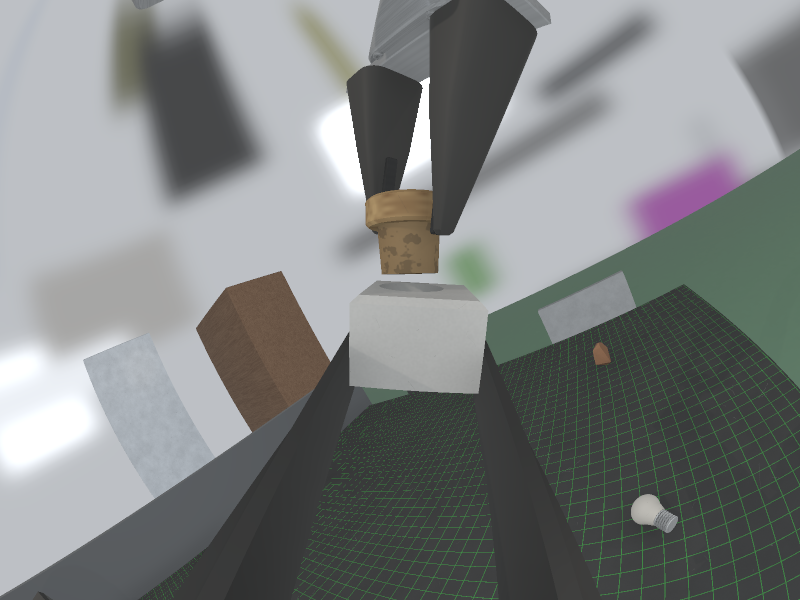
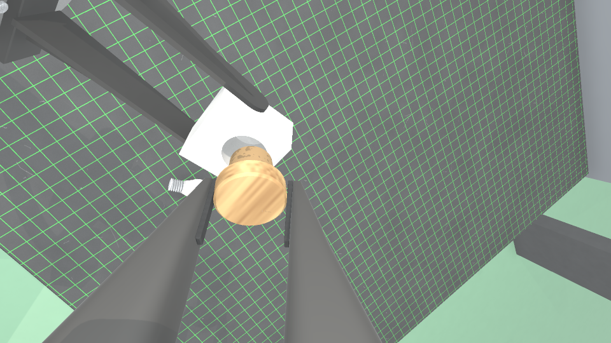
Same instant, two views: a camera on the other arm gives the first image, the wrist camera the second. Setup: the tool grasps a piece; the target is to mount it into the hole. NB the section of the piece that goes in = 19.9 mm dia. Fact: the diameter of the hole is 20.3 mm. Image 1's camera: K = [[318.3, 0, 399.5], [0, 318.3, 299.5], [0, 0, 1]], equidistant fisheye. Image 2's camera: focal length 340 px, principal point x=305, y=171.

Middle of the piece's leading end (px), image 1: x=409, y=273
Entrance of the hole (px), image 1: x=411, y=286
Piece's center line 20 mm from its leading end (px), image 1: x=408, y=212
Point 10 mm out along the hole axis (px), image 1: x=413, y=255
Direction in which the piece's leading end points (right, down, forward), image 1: [0.03, 1.00, 0.07]
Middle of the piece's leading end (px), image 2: x=251, y=163
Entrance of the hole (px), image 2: x=244, y=155
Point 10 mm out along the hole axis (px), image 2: x=241, y=169
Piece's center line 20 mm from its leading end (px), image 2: x=250, y=194
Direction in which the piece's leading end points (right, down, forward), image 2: [-0.12, -0.62, 0.77]
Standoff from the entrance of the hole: 3.8 mm
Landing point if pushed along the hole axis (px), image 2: x=252, y=158
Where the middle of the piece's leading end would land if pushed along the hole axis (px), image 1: x=409, y=285

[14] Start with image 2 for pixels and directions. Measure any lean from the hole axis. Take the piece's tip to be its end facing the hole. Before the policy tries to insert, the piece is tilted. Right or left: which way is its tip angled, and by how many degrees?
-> Left, 7 degrees

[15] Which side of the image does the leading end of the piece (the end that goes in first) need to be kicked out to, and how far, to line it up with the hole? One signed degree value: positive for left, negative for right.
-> -7°

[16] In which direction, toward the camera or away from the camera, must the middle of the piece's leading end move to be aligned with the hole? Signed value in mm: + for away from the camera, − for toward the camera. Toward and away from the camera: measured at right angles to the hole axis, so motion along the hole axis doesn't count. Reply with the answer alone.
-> -0.6

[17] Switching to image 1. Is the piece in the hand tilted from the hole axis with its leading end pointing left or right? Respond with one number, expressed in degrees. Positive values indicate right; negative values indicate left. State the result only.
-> +4

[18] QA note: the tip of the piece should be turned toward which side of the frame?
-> Left

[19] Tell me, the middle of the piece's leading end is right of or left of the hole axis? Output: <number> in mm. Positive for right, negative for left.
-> -0.7
